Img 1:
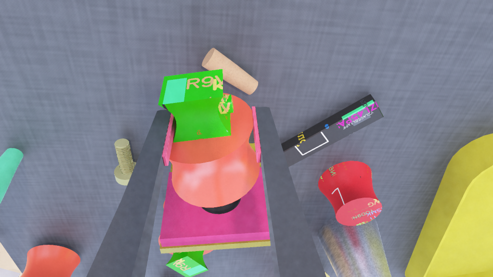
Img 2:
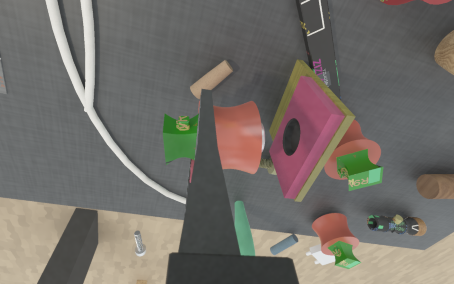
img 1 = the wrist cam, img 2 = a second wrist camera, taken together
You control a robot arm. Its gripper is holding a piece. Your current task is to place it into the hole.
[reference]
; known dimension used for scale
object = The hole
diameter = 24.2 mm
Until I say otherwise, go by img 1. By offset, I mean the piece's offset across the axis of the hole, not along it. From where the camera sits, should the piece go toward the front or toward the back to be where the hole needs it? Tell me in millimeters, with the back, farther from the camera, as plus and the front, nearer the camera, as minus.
+5.3 mm

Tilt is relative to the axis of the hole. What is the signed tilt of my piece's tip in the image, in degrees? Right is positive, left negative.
7°

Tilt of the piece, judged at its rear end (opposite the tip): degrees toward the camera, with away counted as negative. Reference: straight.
4°

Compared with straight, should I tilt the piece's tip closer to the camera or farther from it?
Closer to the camera.
